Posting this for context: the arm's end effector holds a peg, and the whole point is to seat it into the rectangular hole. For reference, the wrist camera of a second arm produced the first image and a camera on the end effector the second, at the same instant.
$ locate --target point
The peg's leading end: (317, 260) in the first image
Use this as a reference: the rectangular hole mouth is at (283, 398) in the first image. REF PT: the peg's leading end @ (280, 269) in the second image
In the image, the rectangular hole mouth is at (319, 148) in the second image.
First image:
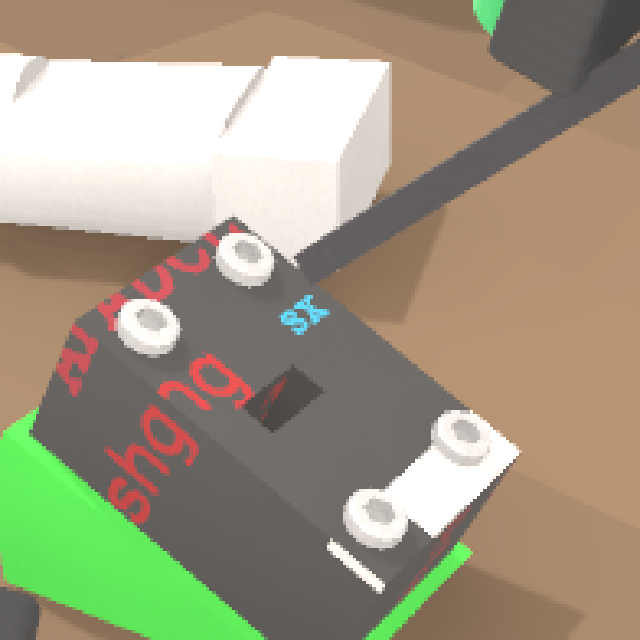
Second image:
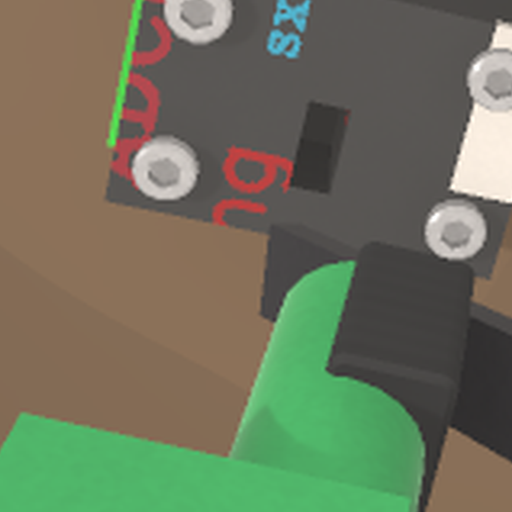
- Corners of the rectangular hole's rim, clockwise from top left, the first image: (240, 406), (293, 364), (324, 391), (272, 433)
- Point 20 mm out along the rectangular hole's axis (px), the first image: (355, 266)
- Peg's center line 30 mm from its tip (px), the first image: (581, 97)
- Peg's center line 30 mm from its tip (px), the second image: (442, 352)
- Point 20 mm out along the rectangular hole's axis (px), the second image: (315, 231)
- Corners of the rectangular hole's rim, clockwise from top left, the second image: (309, 100), (351, 110), (329, 194), (288, 185)
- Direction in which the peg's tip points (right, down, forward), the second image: [-0.56, -0.19, 0.81]
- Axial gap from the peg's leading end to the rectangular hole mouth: 21.0 mm
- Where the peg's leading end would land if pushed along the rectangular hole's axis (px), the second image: (288, 178)
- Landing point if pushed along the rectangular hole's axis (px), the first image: (243, 401)
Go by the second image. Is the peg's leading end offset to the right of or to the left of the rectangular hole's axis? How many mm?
Left, 3.0 mm
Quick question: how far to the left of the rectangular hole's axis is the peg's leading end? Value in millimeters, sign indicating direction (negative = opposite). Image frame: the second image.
3.0
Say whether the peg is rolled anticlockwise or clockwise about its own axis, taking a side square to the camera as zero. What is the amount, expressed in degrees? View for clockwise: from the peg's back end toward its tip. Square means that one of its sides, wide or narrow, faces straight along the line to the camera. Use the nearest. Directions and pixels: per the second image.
Anticlockwise, 24 deg
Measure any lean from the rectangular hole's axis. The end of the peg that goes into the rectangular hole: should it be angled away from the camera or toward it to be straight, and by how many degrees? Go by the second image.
Toward the camera, 15°
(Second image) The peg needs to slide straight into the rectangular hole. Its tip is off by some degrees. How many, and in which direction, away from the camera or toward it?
15 degrees, away from the camera.
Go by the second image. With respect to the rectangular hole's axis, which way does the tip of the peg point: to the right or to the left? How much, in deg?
Left, 26 deg
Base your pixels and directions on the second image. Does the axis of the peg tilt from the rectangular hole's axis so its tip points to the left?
Yes
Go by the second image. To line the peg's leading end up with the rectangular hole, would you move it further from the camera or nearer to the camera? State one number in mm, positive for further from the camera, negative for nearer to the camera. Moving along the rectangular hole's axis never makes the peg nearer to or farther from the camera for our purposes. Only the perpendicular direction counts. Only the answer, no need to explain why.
-3.7
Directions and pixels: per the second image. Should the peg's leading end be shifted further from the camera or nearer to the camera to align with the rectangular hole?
Nearer
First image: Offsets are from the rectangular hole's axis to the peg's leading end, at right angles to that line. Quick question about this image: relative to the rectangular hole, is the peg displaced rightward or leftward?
It's displaced leftward.
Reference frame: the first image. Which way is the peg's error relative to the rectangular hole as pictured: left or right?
Left
